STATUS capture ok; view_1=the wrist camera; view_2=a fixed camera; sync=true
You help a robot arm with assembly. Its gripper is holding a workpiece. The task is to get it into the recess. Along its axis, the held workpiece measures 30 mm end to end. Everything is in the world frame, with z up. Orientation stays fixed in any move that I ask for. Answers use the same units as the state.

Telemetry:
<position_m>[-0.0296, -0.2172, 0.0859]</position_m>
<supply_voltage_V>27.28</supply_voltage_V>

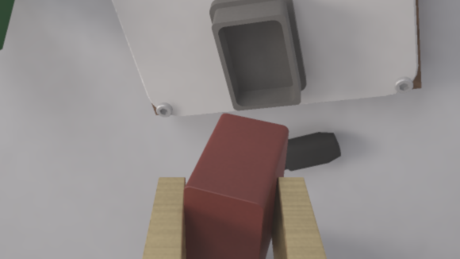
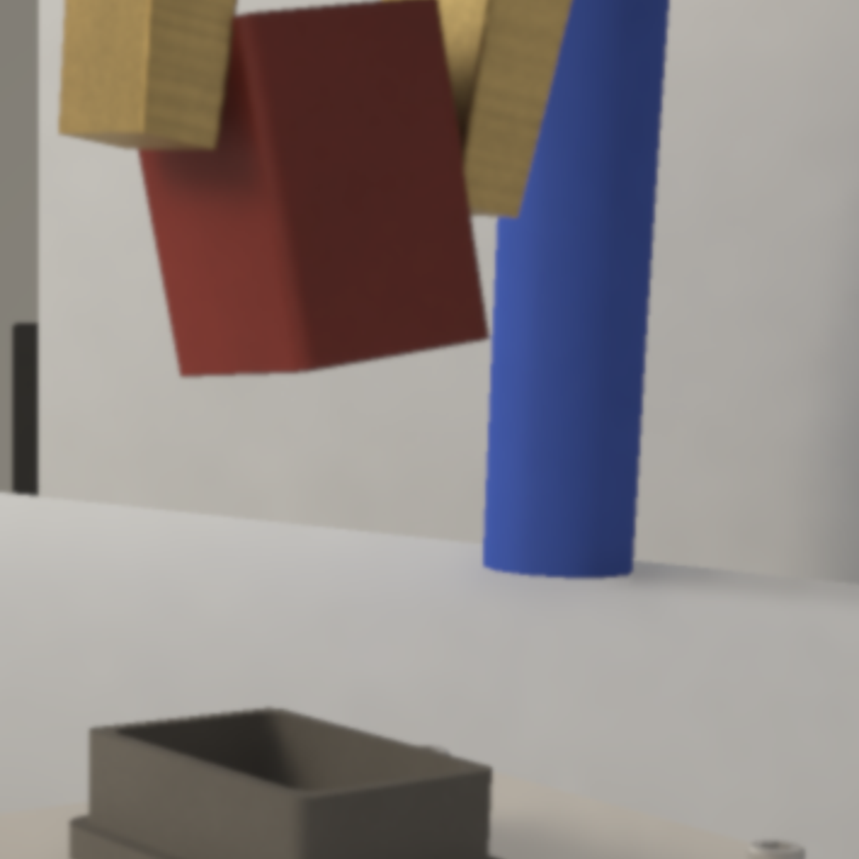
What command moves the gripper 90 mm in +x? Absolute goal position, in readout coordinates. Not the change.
[0.0604, -0.2172, 0.0859]
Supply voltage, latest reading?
27.28 V
